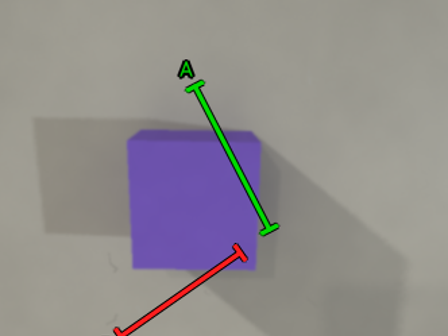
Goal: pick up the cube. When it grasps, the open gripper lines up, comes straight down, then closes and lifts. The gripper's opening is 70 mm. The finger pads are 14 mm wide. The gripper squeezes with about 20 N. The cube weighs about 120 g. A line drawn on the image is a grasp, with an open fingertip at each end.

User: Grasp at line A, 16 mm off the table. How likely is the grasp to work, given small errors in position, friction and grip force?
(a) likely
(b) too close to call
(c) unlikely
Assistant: c
